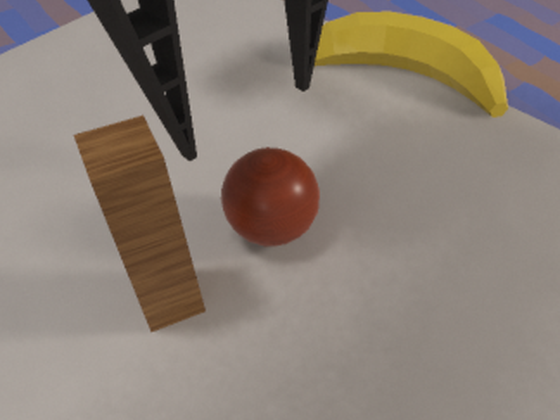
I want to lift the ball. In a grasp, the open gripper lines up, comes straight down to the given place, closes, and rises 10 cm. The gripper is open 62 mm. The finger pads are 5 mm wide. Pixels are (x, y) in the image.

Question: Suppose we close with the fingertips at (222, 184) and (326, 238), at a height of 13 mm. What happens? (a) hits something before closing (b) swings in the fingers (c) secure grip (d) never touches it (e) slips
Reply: c
